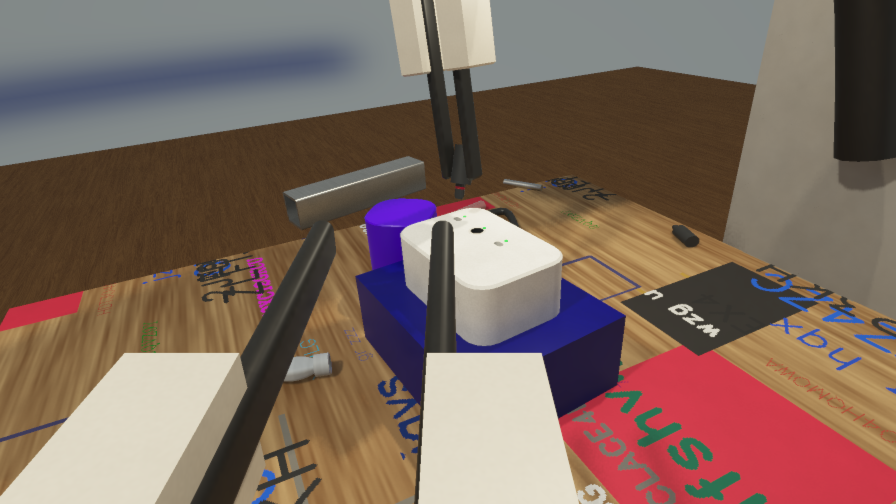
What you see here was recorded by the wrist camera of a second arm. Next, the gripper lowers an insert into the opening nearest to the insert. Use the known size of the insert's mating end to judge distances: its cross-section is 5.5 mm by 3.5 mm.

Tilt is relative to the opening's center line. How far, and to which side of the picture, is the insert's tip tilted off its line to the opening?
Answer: 10.0° to the left
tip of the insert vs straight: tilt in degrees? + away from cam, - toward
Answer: -19.0°
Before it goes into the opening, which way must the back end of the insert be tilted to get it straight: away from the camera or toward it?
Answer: The back end must be tilted 19.0° toward the camera.
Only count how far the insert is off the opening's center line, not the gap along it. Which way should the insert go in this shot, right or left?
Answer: It should go left.
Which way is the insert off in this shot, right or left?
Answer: It's off to the right.
